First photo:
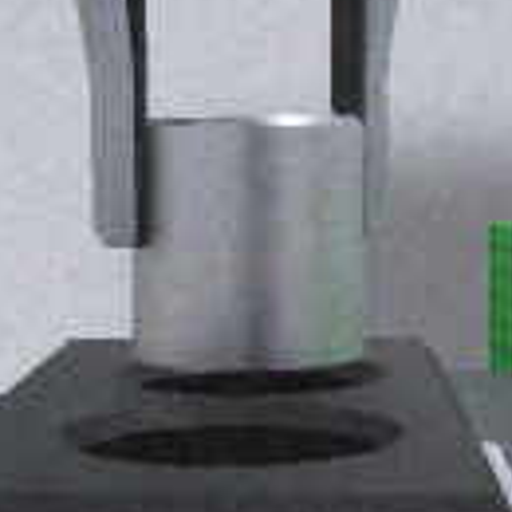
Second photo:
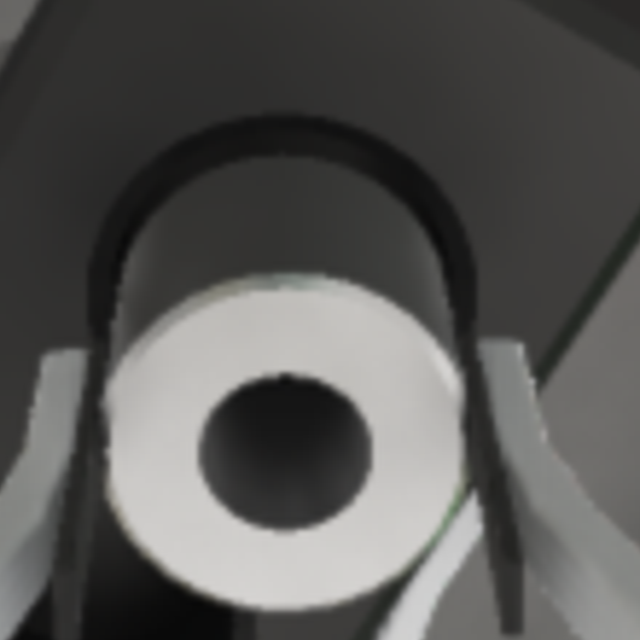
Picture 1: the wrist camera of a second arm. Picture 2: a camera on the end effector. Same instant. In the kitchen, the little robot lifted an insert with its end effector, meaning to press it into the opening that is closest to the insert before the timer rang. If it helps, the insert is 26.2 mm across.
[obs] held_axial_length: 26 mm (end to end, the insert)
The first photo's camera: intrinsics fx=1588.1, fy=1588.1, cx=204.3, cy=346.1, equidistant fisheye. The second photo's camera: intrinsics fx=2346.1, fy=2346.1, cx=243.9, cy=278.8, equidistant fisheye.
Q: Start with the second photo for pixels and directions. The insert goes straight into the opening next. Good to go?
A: Yes. It's lined up and straight, so guide it straight in.
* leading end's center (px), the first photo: [248, 353]
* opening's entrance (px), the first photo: [249, 372]
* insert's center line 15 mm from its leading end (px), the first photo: [247, 220]
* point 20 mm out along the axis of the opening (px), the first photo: [247, 195]
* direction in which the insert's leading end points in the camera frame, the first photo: [0.01, 0.99, 0.13]
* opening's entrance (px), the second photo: [282, 301]
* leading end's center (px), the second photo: [282, 311]
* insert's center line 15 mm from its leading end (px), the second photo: [284, 386]
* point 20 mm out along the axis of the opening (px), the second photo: [284, 402]
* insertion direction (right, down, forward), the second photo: [0.01, -0.36, 0.93]
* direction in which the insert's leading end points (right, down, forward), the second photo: [0.01, -0.36, 0.93]
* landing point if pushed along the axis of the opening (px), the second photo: [282, 301]
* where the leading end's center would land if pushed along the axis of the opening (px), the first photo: [249, 372]
